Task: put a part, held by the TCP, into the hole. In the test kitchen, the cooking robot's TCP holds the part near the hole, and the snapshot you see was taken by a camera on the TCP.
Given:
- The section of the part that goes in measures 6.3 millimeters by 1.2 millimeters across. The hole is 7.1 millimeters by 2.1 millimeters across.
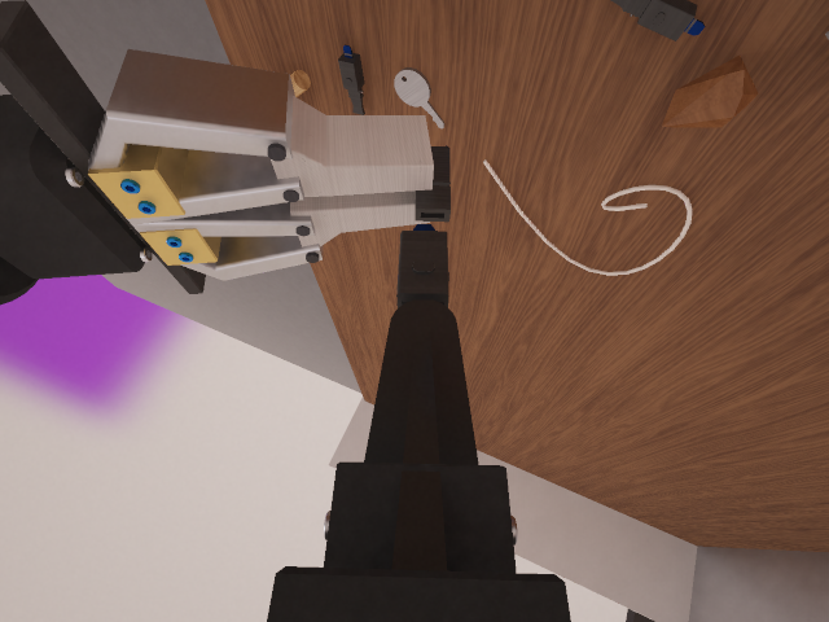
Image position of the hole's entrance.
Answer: (432, 215)
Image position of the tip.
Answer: (424, 225)
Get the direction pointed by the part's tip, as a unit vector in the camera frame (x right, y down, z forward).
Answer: [0.03, -0.81, 0.58]
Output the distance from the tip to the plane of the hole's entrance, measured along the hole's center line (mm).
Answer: 3.7
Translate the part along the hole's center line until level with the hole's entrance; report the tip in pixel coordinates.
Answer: (424, 215)
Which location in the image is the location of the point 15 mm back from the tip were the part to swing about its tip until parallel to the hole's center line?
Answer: (423, 267)
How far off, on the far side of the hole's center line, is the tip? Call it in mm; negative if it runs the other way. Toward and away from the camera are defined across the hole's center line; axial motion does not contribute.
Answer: 0.0
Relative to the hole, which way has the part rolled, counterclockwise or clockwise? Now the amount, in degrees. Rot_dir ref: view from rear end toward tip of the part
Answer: 1° counterclockwise
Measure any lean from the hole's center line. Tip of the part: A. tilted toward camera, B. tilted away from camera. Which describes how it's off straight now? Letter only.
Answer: B
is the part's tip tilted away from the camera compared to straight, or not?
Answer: yes
